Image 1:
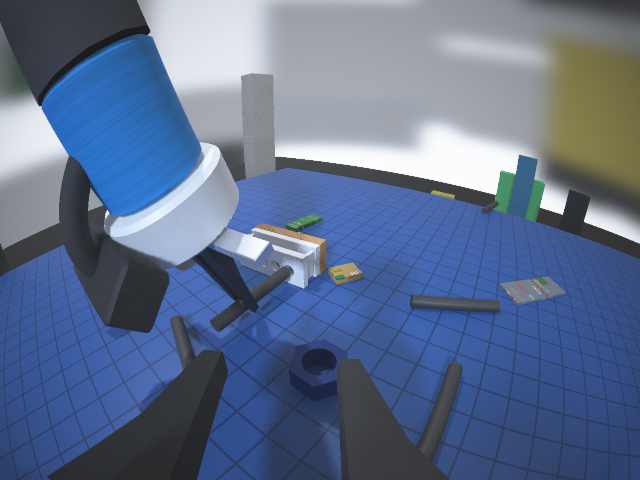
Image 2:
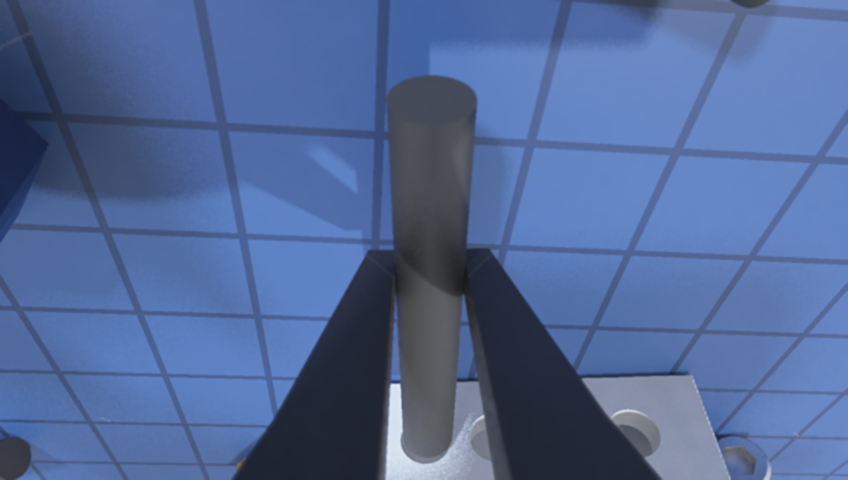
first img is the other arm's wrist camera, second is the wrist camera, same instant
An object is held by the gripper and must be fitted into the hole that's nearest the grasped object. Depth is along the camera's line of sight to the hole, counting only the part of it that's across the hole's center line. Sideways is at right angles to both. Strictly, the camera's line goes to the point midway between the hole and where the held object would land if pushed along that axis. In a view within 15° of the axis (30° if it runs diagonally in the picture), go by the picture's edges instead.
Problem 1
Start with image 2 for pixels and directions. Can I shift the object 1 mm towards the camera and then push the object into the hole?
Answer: No. That move goes the wrong way. Move the object 1 mm away from the camera. Then push it straight in.
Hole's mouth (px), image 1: (288, 270)
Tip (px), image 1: (285, 271)
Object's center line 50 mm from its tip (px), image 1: (246, 302)
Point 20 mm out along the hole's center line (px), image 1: (274, 281)
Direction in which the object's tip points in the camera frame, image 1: [0.52, -0.38, 0.76]
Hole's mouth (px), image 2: (425, 439)
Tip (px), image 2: (427, 433)
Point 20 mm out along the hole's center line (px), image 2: (423, 391)
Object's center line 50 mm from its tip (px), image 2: (429, 279)
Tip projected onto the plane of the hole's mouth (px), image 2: (428, 441)
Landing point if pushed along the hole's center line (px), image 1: (288, 270)
